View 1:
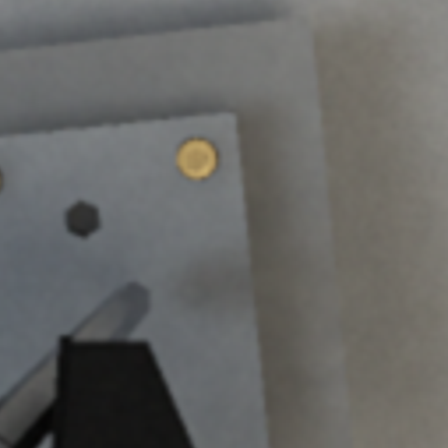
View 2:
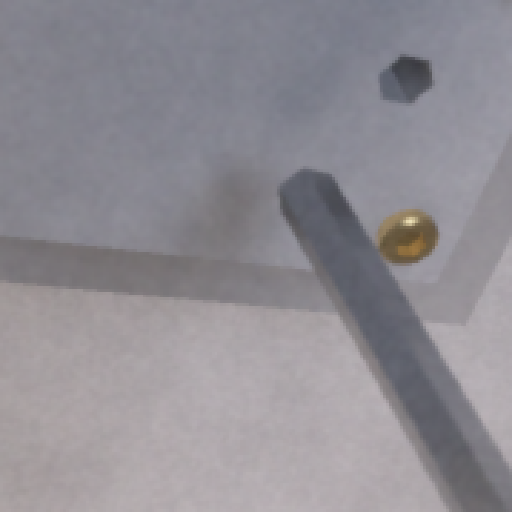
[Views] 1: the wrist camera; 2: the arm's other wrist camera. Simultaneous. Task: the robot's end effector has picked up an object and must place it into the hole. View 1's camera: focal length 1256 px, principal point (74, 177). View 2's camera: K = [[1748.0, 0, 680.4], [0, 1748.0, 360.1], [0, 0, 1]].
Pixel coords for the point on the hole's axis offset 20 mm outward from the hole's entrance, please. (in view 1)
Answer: (67, 235)
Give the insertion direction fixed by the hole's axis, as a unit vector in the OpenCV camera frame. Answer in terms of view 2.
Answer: [-0.41, -0.68, 0.61]
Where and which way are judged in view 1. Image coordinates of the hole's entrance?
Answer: (82, 219)
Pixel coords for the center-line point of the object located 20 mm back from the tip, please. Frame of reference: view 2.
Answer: (390, 337)
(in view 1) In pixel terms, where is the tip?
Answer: (133, 299)
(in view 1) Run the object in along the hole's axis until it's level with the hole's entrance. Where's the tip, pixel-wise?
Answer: (136, 288)
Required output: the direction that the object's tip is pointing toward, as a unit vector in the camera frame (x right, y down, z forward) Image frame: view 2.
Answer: [-0.45, -0.59, 0.67]
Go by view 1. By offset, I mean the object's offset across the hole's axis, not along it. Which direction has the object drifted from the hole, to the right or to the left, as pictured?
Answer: It has drifted to the right.
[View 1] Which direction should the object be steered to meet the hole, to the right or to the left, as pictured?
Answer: It should be steered to the left.
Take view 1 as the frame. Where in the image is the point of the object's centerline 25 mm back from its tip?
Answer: (96, 338)
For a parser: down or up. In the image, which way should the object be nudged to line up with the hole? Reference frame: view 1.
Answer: up
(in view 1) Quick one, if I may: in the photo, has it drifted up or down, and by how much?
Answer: Down, 9 mm
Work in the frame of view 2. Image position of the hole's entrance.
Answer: (406, 80)
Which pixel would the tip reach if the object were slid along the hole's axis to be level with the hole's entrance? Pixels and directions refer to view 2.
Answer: (274, 121)
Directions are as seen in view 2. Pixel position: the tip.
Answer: (305, 191)
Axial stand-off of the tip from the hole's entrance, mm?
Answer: 9 mm
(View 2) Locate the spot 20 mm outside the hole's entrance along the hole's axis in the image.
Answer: (485, 229)
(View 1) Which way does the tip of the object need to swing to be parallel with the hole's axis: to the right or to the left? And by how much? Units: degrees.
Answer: 6° left
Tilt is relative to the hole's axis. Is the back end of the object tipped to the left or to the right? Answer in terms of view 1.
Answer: left
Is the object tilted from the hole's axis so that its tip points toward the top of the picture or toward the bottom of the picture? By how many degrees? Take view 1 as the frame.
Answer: 1° up
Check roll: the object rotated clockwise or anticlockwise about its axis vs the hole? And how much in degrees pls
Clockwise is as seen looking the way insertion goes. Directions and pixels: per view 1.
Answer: 7° clockwise
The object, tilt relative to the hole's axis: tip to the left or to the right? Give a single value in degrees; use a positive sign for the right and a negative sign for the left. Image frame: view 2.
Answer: -4
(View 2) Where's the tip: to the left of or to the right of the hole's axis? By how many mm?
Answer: 11 mm left
